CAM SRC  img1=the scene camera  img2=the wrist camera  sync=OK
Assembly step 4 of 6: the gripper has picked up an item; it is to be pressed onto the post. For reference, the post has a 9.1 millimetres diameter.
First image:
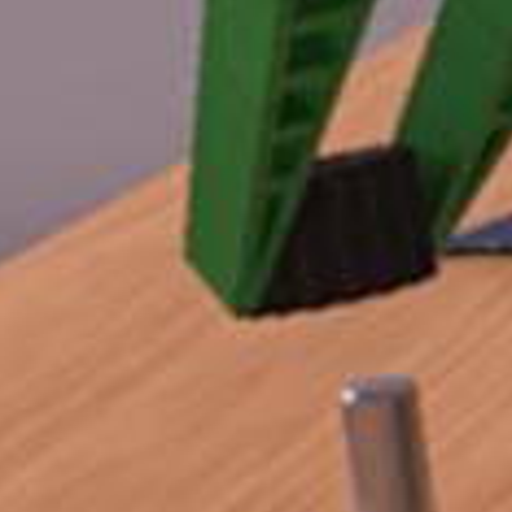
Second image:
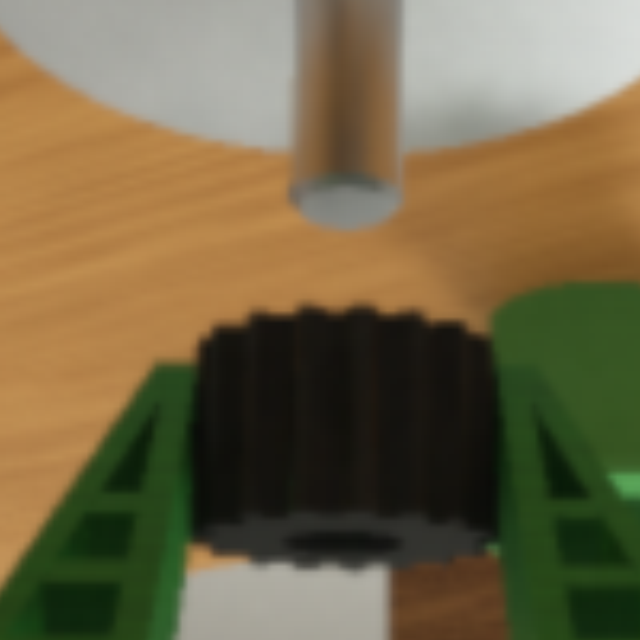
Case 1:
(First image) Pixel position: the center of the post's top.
(377, 383)
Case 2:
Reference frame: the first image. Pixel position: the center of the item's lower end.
(336, 295)
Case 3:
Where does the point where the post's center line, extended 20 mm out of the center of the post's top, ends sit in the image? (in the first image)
(352, 214)
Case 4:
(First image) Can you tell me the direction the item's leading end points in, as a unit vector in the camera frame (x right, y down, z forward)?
[0.23, 0.96, 0.14]
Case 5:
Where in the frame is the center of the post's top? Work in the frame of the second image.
(345, 208)
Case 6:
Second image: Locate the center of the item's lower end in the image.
(346, 350)
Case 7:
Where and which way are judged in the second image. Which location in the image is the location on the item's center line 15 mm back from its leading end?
(343, 538)
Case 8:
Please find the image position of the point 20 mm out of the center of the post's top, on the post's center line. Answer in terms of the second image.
(342, 446)
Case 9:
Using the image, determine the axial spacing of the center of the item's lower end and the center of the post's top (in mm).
10 mm
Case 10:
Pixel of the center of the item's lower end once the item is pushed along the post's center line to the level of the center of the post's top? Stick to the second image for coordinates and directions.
(348, 235)
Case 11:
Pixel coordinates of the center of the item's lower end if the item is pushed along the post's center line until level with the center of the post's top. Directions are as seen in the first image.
(349, 380)
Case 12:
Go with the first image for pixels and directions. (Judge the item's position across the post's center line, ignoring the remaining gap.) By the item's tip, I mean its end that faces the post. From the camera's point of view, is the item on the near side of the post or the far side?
The far side.
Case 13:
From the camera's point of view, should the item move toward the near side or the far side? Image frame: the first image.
Toward the near side.
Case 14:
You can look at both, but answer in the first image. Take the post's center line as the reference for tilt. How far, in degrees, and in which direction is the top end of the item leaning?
3° to the left
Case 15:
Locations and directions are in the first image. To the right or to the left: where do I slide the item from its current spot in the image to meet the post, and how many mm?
To the right, 3 mm
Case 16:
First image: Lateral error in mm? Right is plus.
-3 mm
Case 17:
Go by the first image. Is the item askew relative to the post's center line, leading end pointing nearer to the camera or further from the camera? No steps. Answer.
nearer
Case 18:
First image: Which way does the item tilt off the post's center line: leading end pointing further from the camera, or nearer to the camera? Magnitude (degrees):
nearer, 5 deg
